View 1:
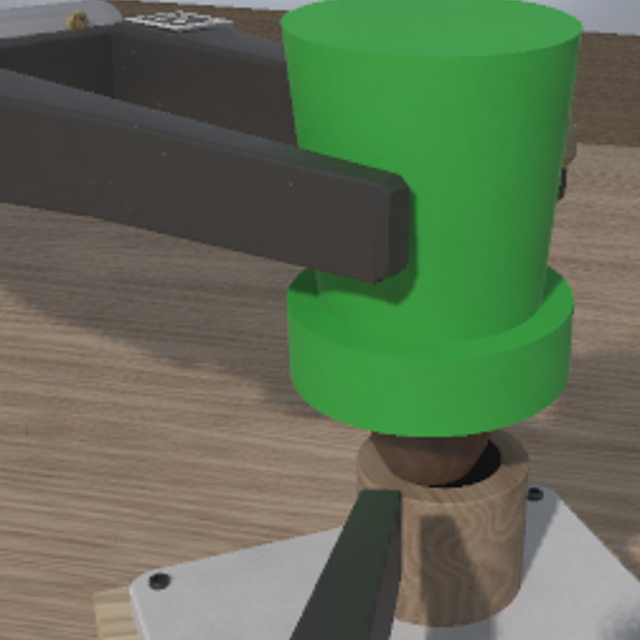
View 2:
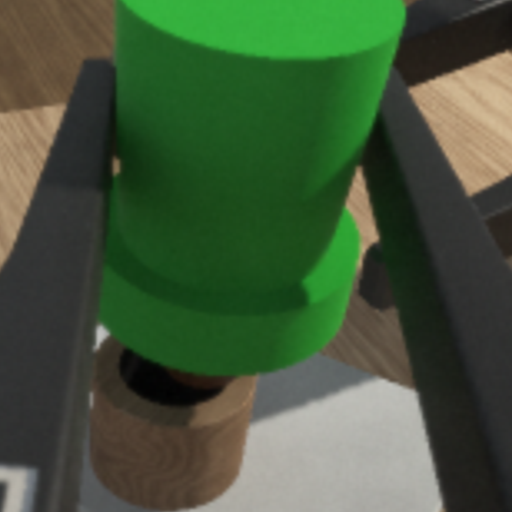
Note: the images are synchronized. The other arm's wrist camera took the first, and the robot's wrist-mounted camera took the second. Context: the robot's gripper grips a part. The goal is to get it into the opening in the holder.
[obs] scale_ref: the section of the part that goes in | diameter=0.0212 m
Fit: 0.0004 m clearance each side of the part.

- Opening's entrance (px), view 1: (443, 456)
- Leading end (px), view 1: (430, 460)
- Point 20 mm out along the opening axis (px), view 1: (446, 361)
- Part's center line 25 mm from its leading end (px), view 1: (430, 338)
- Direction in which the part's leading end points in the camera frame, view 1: [-0.02, 0.90, 0.43]
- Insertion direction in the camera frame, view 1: [-0.04, 0.91, 0.41]
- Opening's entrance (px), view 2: (175, 367)
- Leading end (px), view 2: (202, 359)
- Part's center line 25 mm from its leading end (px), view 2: (219, 263)
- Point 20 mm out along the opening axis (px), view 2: (182, 292)
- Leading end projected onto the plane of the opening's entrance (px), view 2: (202, 366)
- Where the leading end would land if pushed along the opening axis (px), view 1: (429, 469)
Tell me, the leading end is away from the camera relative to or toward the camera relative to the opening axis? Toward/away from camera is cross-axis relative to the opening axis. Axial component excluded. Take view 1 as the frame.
Toward
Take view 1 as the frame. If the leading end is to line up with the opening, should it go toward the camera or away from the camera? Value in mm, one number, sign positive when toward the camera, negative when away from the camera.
-4.7
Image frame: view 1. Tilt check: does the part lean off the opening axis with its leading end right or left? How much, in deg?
1 degree right
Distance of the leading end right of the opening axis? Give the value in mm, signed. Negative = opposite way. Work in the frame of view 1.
-2.5
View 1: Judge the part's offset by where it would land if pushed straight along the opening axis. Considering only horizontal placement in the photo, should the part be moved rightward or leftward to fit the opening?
It should be moved rightward.
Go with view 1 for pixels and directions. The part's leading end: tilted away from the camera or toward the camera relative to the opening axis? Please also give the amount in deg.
2 degrees away
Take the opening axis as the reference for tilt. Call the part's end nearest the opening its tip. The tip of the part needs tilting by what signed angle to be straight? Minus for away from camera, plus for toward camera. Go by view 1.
+2°
